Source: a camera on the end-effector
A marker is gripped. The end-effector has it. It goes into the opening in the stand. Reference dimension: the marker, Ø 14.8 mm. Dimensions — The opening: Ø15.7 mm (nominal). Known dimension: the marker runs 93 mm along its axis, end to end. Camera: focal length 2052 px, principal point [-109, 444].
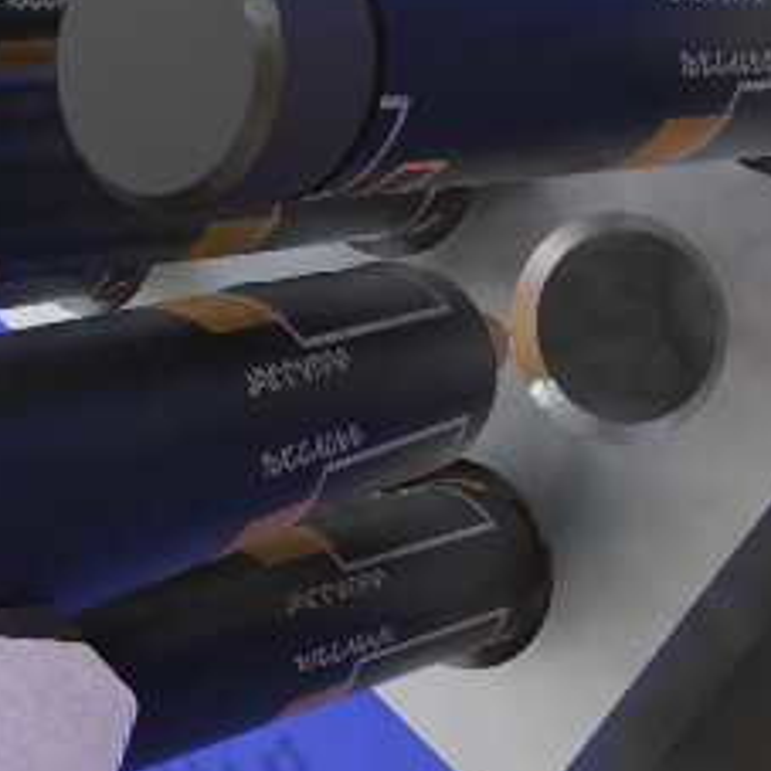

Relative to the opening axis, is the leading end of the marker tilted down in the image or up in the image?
up
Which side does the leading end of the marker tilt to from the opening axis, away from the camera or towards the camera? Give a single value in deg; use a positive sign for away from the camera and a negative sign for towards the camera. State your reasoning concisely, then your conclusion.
If it were straight, the marker would be seen about 32° from end-on
It's seen about 22° from end-on
Its tail end leans 32 - 22 = 10° towards the camera, so its leading end points away from the camera
So: +10
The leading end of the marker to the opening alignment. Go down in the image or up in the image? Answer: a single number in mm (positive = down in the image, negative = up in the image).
+1.0
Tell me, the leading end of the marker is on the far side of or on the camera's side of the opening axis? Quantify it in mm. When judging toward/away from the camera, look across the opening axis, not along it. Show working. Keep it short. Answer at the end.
Leading end at [506, 336], opening at [614, 328]
Gap along the axis ≈ 13.4 mm
Pushed straight in, it lands at [598, 319]
Its miss has a component of 14.0 px away from the camera
Scale that way ≈ 11.58 px/mm
Offset = 14.0 / 11.58 = 1.2 mm
So: 1.2 mm to the far side
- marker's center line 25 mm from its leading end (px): [365, 377]
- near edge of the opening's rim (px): [707, 311]
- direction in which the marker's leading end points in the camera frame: [0.61, -0.15, 0.78]
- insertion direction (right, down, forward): [0.74, -0.14, 0.65]
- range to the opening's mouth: 17.3 cm
